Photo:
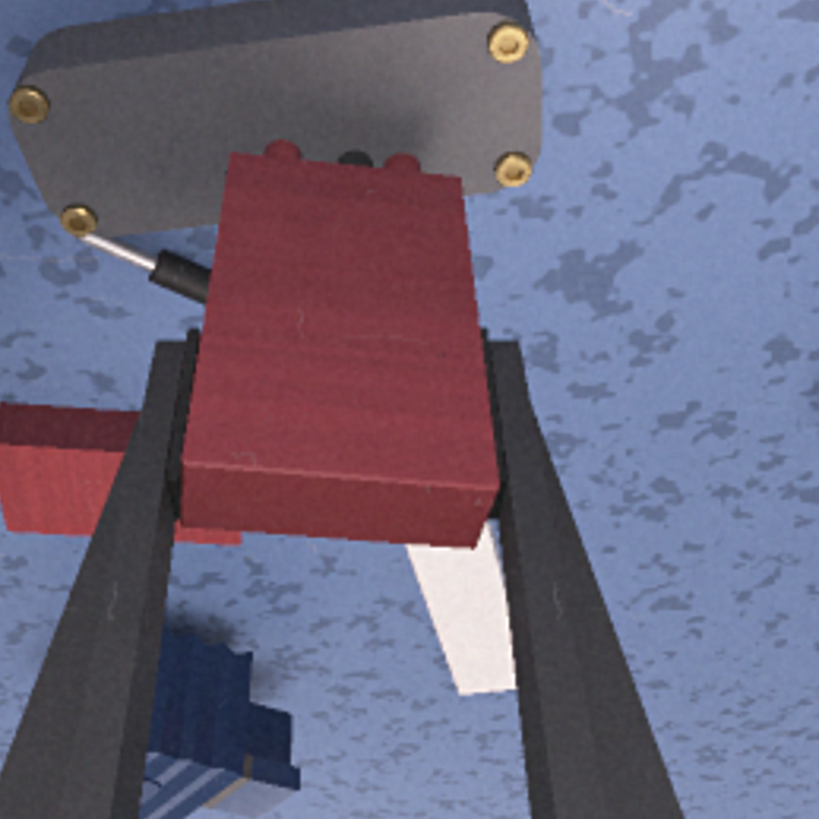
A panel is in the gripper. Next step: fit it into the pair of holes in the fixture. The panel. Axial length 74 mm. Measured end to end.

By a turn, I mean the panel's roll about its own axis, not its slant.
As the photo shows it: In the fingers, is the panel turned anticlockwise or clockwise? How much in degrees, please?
Clockwise, 7°
